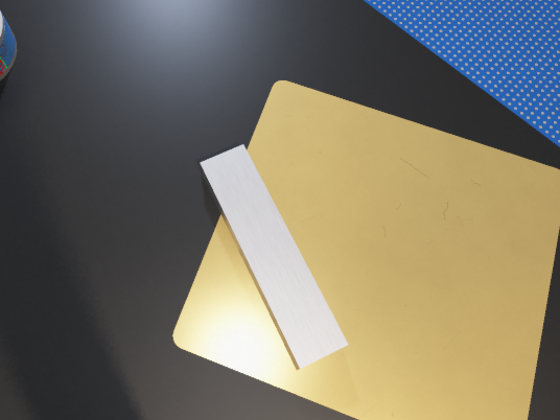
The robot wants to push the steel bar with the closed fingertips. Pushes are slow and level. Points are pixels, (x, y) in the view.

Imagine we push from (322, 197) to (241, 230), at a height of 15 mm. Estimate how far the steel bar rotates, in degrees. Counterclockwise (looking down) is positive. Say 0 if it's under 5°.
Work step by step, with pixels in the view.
In the view, it goes mostly left.
The center of mass is at (268, 251).
The push's line passes above the center of mass.
Pushing left, above the center of mass, turns it counterclockwise.
Answer: 26
